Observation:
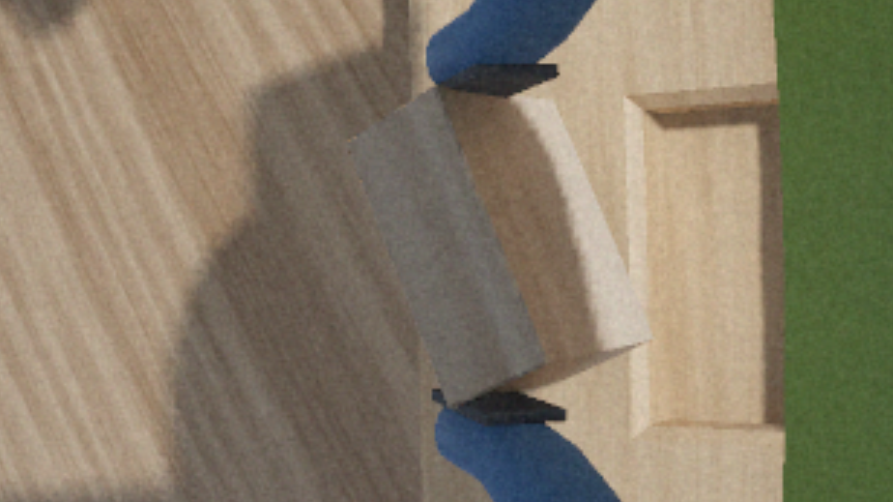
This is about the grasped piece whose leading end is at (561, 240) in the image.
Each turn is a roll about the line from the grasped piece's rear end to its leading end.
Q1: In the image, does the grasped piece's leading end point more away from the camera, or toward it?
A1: away
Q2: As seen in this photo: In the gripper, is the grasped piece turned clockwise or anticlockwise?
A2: anticlockwise
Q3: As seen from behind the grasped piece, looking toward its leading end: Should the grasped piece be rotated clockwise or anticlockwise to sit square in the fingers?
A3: clockwise
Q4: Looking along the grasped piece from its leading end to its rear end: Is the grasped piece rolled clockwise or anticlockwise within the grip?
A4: clockwise
